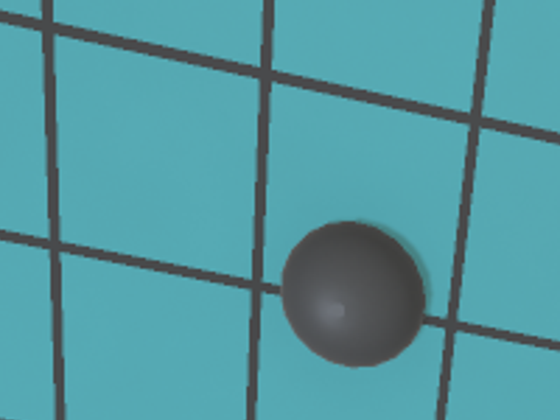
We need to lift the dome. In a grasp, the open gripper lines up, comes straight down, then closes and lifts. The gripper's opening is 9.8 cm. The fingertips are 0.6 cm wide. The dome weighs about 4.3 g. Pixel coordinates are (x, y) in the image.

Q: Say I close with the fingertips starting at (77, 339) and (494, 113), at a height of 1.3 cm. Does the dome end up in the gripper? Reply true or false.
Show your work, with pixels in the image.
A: Way in: clear.
Between the pads: nothing. They close 0.7 cm to the side of it.
Answer: false
